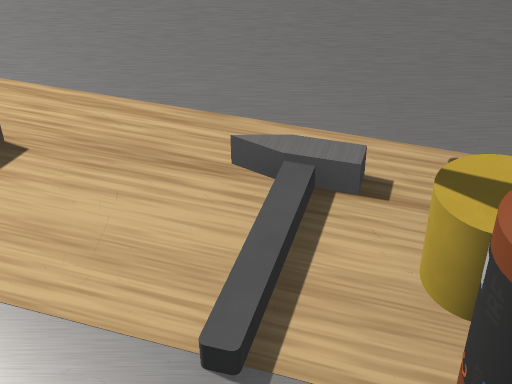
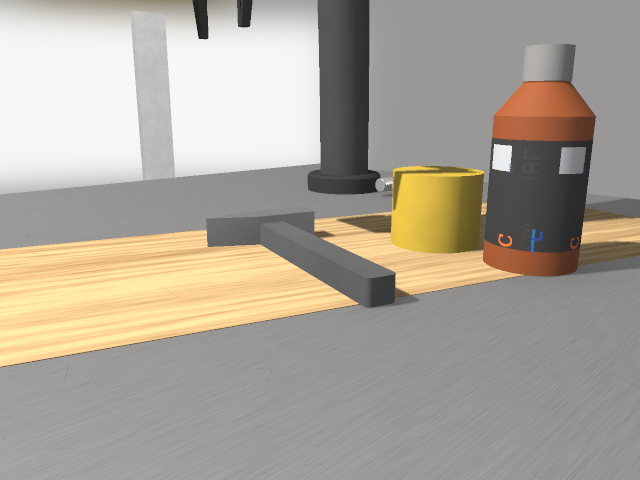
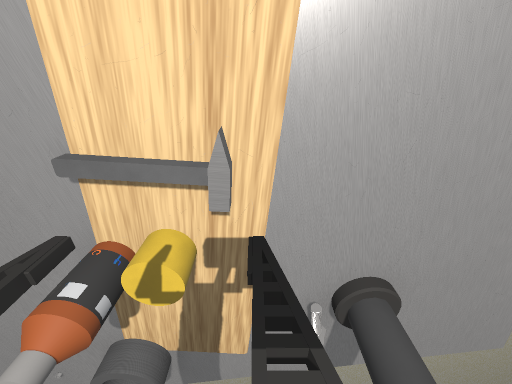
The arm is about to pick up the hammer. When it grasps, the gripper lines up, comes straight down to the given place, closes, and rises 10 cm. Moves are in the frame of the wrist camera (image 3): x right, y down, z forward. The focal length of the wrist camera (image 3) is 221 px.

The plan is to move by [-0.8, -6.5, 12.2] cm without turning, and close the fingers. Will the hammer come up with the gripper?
Yes.

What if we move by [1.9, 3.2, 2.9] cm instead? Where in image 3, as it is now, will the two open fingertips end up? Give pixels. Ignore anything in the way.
[158, 290] and [288, 290]

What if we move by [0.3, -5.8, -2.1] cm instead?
[23, 56] and [255, 58]

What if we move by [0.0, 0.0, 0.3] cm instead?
[80, 239] and [248, 240]

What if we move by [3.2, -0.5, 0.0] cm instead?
[156, 229] and [331, 229]
